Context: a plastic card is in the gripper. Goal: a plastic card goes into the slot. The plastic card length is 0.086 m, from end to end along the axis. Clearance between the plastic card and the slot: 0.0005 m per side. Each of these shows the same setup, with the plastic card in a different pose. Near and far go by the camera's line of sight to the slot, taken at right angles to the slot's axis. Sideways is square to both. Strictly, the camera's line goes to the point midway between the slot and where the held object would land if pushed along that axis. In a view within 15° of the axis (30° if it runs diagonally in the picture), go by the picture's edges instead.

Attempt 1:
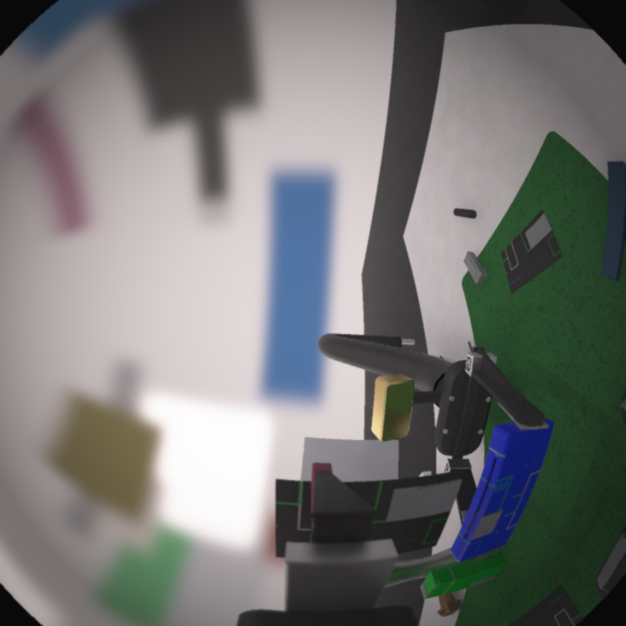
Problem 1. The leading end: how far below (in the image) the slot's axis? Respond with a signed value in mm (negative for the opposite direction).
0.7
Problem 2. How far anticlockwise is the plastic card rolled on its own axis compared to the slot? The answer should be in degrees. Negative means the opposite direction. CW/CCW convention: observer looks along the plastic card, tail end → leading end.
0
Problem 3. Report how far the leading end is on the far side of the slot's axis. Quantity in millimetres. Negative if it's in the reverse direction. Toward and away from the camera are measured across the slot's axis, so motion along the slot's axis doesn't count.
6.1
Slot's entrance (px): (479, 502)
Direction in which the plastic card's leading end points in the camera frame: [1.00, 0.06, 0.00]

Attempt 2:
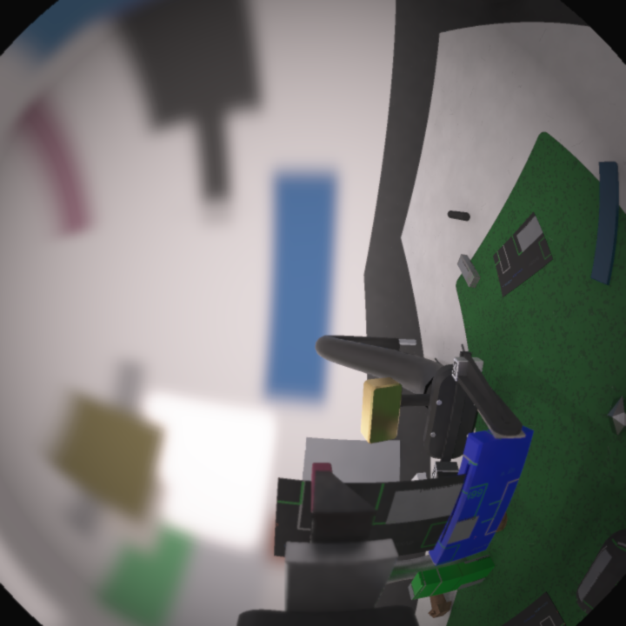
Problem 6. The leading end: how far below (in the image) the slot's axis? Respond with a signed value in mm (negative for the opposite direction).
3.9
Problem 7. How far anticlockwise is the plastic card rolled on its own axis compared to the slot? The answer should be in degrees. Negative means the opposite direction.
0
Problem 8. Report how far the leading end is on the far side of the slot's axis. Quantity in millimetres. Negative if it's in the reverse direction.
-0.1
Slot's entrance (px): (454, 508)
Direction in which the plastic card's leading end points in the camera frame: [1.00, 0.09, -0.01]

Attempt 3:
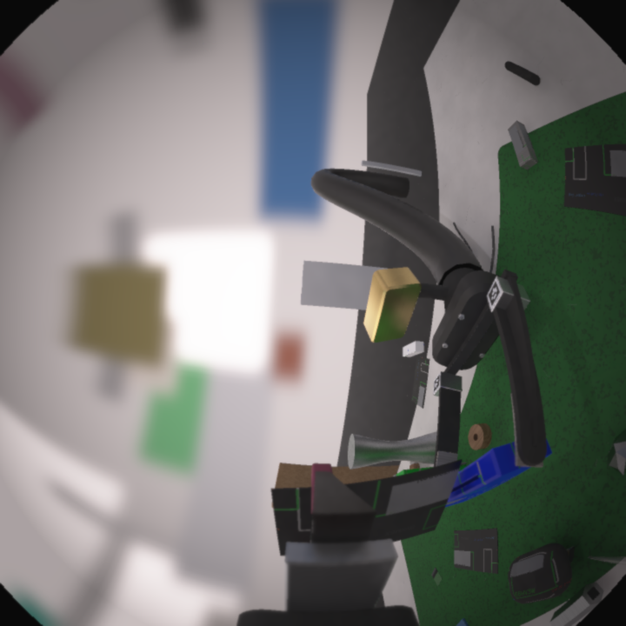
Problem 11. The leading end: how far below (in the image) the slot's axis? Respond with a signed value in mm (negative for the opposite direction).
3.7
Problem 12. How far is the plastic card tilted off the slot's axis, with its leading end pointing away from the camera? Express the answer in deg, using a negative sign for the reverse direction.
1
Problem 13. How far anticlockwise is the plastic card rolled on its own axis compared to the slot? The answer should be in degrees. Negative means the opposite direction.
34
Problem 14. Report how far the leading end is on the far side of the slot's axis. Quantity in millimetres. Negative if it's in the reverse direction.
-0.3
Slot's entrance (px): (448, 492)
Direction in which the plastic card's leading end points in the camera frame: [1.00, -0.01, 0.08]

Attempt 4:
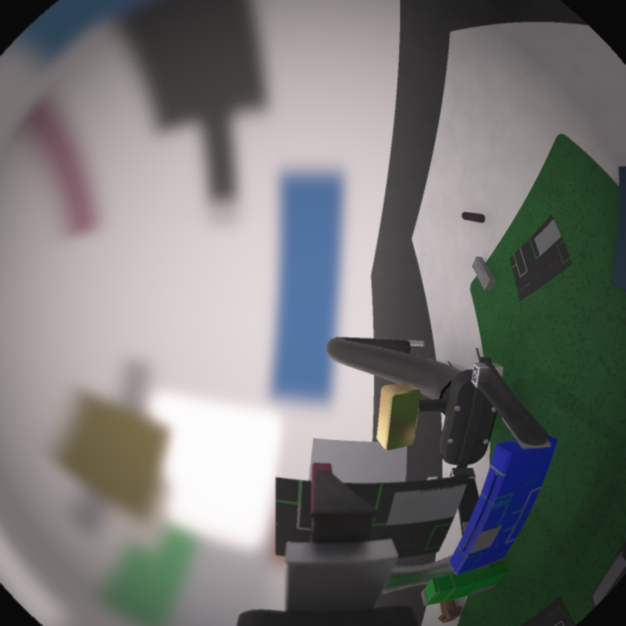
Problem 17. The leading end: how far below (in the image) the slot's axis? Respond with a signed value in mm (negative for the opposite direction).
-3.8
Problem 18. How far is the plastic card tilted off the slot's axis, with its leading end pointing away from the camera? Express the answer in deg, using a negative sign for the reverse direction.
-1
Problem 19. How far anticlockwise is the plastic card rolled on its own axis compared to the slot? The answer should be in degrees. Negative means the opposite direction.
0
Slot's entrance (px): (478, 518)
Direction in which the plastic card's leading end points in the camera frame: [1.00, 0.06, -0.08]
